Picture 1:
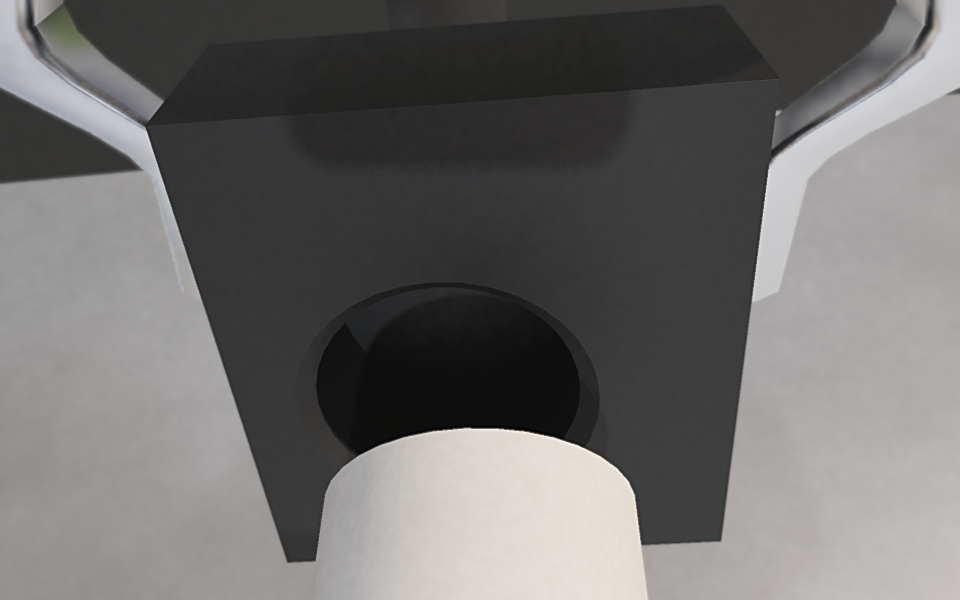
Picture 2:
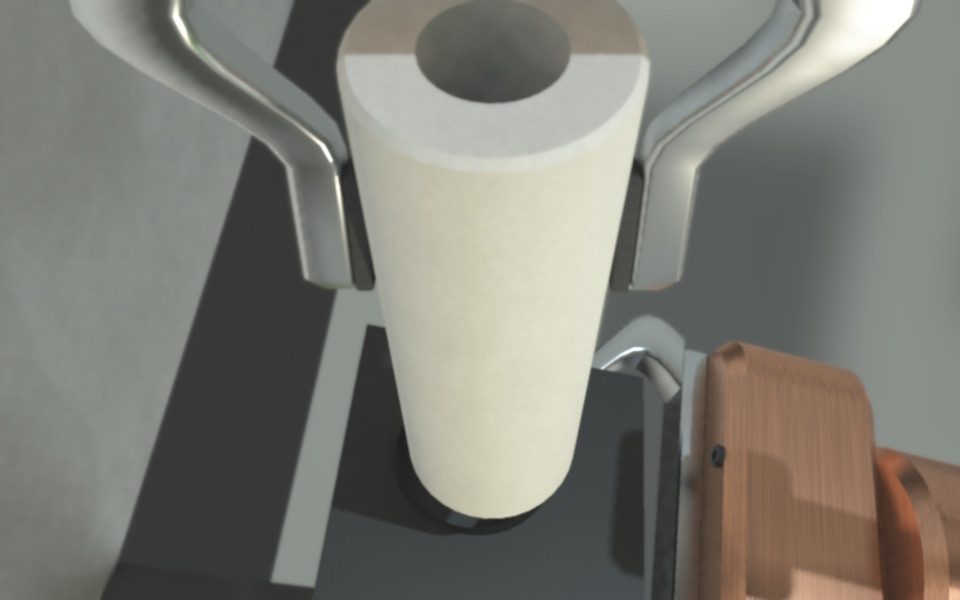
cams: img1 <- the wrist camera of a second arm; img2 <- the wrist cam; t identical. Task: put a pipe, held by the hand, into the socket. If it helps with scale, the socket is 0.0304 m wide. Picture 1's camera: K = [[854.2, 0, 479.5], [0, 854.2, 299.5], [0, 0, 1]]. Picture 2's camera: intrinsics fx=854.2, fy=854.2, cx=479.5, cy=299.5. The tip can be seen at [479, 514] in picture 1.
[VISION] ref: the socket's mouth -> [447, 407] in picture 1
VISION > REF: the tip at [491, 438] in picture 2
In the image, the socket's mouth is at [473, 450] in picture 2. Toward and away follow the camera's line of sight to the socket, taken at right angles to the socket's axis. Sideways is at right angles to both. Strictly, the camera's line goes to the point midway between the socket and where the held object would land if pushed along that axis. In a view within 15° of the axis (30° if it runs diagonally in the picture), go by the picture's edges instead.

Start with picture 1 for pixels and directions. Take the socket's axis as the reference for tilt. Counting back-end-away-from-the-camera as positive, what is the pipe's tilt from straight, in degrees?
13 degrees
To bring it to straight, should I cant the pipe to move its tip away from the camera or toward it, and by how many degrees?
Tip away from the camera, 13°
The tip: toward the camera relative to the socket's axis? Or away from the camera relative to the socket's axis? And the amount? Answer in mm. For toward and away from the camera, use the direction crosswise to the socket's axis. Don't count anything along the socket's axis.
Toward, 1 mm
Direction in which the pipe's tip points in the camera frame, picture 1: [0.01, -0.75, 0.67]
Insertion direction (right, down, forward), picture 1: [0.00, -0.57, 0.82]
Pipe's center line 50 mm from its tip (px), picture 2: [492, 282]
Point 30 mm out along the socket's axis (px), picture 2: [510, 387]
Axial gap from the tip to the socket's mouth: 16 mm
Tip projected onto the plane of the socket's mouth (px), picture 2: [473, 467]
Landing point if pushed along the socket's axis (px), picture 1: [480, 403]
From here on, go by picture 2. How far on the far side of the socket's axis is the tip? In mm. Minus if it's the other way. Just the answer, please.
-3
